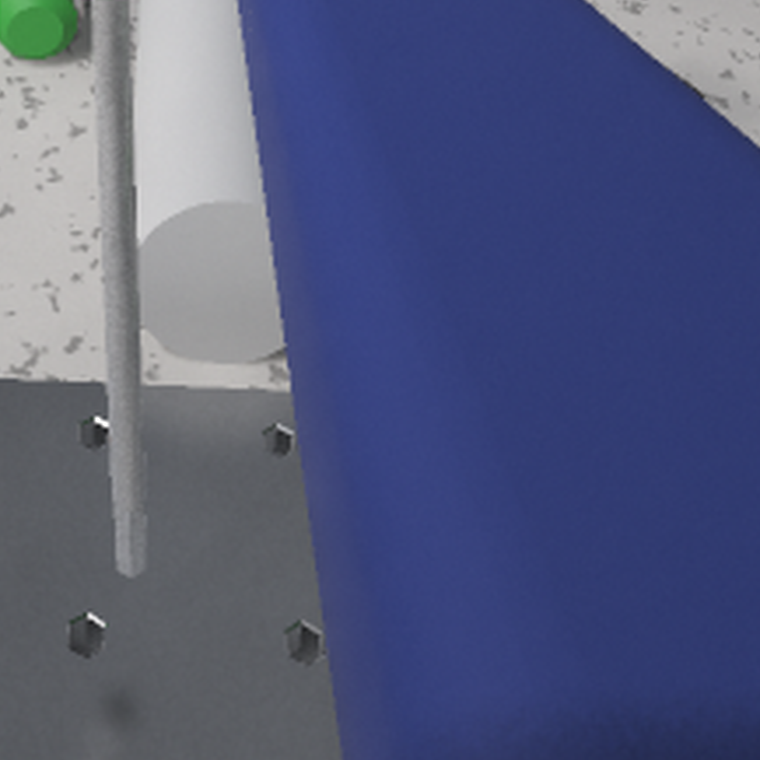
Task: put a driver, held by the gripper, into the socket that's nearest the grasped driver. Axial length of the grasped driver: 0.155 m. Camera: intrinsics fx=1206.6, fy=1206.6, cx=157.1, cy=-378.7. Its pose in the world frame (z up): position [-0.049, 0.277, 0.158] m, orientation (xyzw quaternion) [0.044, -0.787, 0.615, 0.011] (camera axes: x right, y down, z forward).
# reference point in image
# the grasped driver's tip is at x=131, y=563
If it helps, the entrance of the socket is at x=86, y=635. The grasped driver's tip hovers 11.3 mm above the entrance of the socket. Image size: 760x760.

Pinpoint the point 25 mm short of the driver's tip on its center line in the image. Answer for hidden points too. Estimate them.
x=124, y=389
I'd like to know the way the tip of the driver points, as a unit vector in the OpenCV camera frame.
[0.02, 0.97, 0.26]
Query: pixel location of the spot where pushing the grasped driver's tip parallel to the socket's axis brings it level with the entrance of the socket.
x=125, y=637
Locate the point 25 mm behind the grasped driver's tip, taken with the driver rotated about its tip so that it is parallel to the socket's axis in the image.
x=146, y=386
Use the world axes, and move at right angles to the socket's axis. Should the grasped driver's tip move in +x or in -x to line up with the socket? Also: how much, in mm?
4.6 mm +x
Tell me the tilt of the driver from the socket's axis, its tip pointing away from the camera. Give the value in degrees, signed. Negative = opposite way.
1
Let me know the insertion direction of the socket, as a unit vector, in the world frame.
[0.00, 0.00, -1.00]
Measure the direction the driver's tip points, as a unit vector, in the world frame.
[-0.09, -0.02, -1.00]
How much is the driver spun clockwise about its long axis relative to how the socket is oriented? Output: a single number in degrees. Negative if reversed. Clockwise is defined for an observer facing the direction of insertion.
0
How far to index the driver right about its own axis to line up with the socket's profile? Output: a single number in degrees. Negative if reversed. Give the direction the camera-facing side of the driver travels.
0
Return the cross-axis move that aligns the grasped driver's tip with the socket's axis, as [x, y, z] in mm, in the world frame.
[4.6, 0.2, 0.0]
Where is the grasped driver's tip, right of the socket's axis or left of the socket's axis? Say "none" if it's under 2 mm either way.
Right
